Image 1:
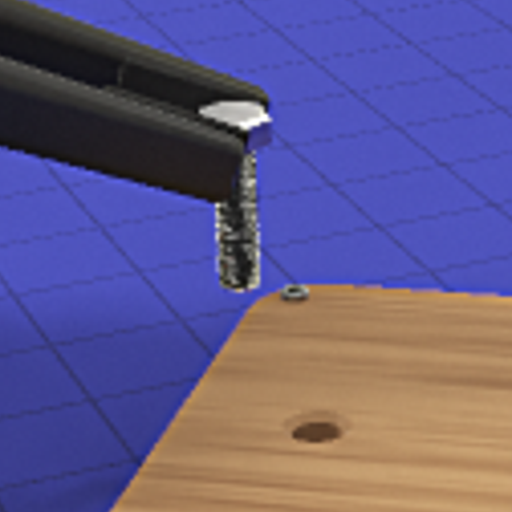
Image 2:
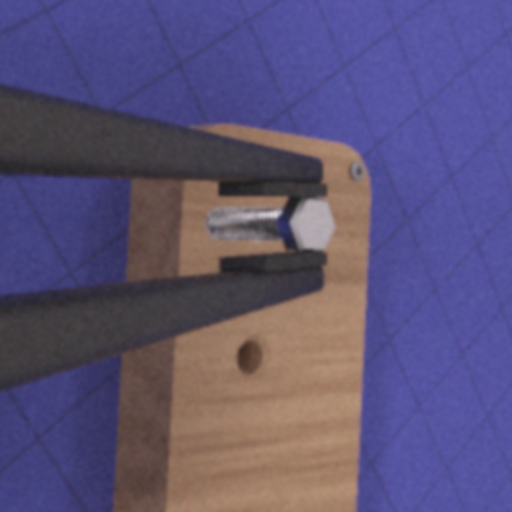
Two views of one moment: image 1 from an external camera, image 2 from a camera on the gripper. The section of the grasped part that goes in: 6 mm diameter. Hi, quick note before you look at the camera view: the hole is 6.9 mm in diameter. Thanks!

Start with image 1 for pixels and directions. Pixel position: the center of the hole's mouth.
(316, 426)
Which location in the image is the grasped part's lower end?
(240, 283)
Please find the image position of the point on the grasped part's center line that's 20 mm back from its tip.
(233, 146)
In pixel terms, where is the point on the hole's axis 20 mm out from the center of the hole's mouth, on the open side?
(310, 284)
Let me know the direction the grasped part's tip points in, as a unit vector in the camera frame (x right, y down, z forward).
[0.03, 0.85, 0.52]
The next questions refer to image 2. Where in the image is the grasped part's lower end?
(217, 223)
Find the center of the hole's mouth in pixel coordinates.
(253, 357)
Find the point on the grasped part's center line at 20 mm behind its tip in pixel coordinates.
(295, 224)
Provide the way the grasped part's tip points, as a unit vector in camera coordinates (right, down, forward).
[-0.82, -0.01, 0.57]
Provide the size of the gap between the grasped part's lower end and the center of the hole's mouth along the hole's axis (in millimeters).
8.0 mm
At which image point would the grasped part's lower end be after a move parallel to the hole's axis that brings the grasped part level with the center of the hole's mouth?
(189, 223)
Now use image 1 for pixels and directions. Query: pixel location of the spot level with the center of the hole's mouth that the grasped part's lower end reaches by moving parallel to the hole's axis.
(243, 336)
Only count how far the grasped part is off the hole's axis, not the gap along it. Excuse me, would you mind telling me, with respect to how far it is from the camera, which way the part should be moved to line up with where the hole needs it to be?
Nearer the camera
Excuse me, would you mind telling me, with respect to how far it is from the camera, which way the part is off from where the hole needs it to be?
Too far from the camera
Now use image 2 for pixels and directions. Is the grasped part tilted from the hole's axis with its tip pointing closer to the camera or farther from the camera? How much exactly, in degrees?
Closer, 1°
